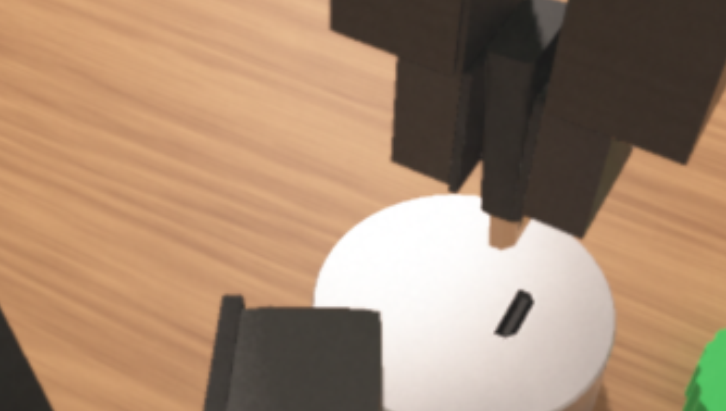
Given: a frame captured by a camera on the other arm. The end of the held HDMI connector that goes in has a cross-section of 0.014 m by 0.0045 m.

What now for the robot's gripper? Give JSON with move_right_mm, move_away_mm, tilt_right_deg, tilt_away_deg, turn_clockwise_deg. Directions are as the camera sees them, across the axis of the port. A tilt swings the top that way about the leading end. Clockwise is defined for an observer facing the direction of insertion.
{"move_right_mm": 3.3, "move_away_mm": 5.6, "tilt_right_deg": 3, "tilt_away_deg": 0, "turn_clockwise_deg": -1}
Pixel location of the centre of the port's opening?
(516, 314)
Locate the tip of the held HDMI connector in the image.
(514, 226)
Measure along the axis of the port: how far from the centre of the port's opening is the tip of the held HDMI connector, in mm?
31.9 mm
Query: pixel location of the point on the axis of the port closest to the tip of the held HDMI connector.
(535, 207)
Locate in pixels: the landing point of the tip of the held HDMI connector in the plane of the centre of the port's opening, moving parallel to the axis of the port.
(496, 332)
